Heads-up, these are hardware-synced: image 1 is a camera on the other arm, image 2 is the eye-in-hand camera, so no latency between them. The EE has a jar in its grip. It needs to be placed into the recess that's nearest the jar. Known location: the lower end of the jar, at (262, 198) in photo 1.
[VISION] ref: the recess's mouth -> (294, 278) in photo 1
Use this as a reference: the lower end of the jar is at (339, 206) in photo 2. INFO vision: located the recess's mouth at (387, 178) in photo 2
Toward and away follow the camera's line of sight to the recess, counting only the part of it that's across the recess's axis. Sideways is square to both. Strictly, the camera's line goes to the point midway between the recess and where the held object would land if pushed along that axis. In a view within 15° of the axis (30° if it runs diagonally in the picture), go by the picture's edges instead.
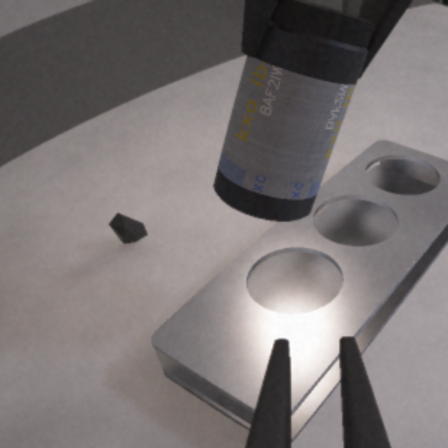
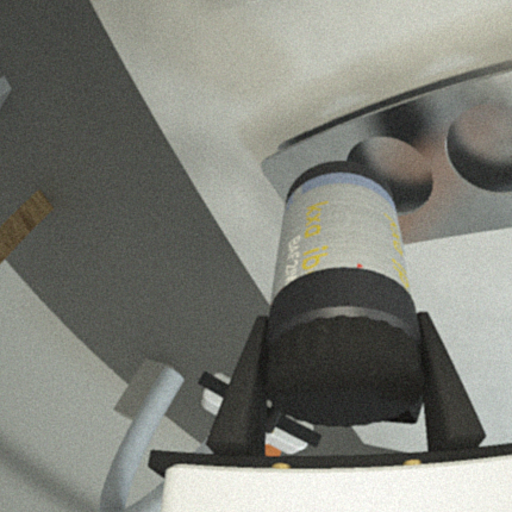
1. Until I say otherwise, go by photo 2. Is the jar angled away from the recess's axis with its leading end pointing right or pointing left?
left
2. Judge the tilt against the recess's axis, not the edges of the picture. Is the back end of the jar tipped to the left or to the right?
right
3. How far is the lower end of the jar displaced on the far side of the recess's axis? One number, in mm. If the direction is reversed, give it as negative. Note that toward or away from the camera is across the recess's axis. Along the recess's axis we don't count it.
-7.3
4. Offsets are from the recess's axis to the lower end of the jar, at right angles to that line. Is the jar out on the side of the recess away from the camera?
No
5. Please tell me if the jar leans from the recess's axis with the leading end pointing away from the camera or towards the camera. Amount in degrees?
away, 11°
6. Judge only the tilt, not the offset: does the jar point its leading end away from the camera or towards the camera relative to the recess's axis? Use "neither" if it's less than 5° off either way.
away
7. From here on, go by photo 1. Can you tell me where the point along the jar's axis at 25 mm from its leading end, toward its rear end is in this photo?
(275, 155)
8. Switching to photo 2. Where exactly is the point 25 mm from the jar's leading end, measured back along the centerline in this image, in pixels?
(340, 237)
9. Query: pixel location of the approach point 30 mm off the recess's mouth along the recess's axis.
(372, 205)
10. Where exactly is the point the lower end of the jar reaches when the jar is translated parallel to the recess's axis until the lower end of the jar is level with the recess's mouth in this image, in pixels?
(371, 157)
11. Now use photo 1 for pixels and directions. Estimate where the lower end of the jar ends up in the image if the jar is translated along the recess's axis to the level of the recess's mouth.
(269, 271)
